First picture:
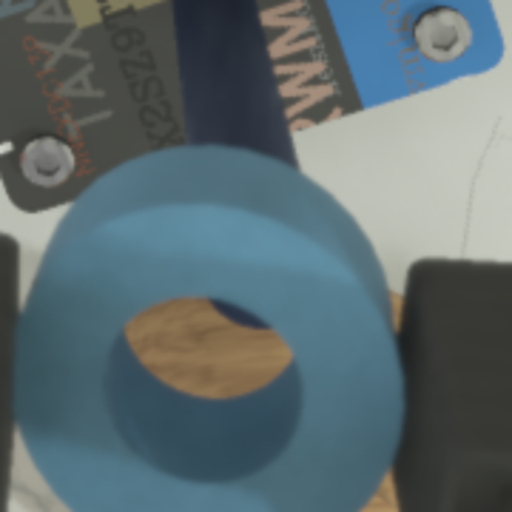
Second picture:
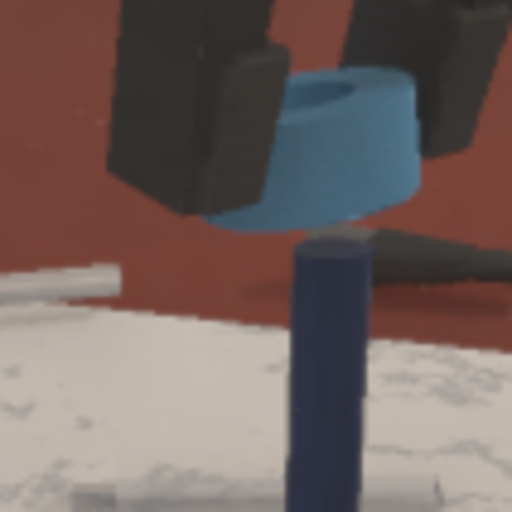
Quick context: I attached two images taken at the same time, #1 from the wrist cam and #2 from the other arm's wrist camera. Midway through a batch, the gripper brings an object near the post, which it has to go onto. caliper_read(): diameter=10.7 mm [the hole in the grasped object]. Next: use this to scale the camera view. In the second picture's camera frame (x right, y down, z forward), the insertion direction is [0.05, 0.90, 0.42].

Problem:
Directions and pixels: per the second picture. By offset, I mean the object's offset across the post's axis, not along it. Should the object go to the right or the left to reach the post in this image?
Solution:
The right
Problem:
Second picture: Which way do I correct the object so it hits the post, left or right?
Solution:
right
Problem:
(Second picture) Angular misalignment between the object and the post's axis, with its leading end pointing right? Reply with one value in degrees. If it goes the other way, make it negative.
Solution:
7
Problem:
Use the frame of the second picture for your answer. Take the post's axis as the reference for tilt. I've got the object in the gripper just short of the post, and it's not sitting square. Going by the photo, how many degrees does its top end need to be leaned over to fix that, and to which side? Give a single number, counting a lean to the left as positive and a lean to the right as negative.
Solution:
-7°
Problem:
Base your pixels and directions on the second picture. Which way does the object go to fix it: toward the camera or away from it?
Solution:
Away from the camera, 2.6 mm.
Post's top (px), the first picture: (263, 273)
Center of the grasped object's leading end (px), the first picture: (211, 313)
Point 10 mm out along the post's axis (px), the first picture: (278, 357)
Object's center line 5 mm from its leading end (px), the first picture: (206, 350)
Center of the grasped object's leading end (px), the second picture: (307, 198)
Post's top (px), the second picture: (332, 247)
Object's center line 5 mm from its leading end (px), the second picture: (302, 147)
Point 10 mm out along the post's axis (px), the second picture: (336, 146)
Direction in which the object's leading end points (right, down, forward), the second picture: [0.19, 0.89, 0.42]
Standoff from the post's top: 5.6 mm
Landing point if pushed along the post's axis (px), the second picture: (306, 255)
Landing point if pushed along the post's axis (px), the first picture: (206, 268)
